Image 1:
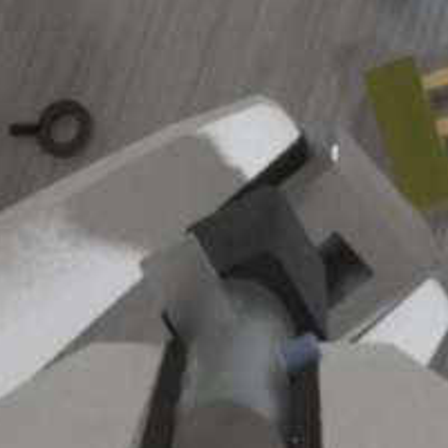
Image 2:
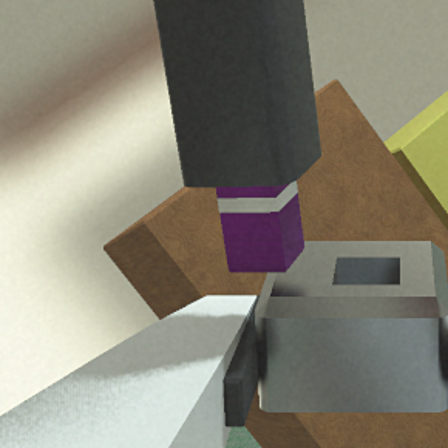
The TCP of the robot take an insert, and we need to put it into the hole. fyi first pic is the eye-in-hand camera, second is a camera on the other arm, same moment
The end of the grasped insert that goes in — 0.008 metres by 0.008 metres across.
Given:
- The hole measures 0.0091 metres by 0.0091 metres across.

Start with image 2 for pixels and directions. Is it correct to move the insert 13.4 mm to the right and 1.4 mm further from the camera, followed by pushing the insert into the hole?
No. Tilt the insert's tail end 4.9° to the right, pivoting on its tip. Roll it 11.8° anticlockwise, as seen from its tail end. Then make that move, and slide it straight in.
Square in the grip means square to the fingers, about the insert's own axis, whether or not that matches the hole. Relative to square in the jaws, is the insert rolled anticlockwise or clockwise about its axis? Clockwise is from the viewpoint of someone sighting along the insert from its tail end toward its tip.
Anticlockwise
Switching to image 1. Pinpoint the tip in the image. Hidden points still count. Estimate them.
(257, 225)
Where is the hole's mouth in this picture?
(331, 271)
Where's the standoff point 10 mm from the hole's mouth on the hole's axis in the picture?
(336, 300)
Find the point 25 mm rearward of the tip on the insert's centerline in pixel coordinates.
(251, 285)
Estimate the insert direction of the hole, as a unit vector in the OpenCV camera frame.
[-0.01, -0.30, 0.95]
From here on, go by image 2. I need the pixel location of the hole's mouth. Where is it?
(367, 270)
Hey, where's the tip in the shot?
(267, 261)
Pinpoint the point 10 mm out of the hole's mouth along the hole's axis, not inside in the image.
(366, 202)
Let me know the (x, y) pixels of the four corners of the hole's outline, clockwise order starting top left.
(336, 257), (400, 257), (400, 284), (332, 284)
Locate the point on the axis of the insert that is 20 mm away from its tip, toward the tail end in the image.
(247, 116)
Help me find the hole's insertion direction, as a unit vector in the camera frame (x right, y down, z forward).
[0.00, 0.95, 0.31]
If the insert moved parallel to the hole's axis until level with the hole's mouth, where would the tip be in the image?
(268, 279)
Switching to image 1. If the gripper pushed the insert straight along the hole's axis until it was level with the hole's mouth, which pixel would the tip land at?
(257, 218)
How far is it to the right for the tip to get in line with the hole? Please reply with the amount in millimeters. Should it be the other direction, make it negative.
10.0
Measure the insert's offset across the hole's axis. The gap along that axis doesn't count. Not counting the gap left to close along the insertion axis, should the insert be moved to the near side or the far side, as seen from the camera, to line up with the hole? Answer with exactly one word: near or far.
far
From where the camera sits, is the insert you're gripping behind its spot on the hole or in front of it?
In front
